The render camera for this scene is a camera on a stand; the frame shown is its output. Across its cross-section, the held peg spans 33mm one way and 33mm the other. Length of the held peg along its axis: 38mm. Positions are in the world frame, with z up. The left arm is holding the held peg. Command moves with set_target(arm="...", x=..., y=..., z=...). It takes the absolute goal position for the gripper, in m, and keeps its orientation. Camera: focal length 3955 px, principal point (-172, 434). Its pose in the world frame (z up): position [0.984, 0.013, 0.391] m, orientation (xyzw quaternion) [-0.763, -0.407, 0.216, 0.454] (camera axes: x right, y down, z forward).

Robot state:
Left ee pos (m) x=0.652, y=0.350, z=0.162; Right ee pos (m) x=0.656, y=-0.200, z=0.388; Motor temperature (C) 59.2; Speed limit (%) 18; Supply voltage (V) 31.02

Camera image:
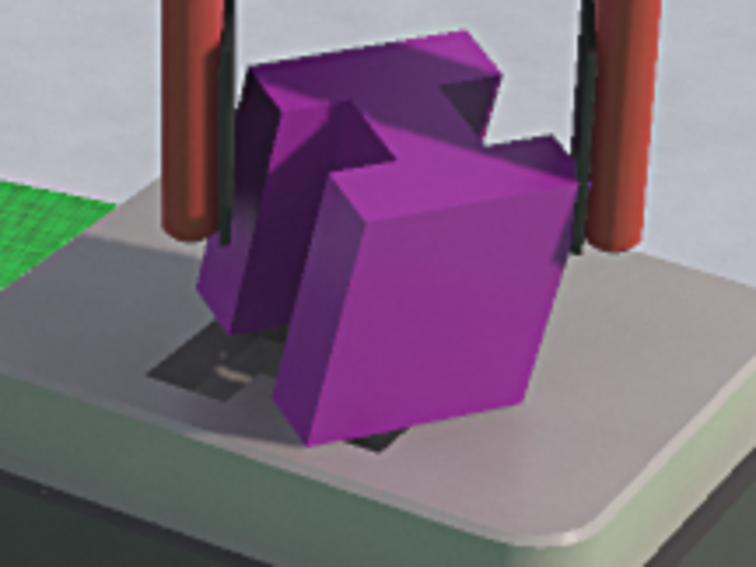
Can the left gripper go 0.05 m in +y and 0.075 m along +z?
set_target(arm="left", x=0.652, y=0.400, z=0.237)

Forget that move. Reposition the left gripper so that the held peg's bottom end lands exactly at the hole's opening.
set_target(arm="left", x=0.647, y=0.348, z=0.158)
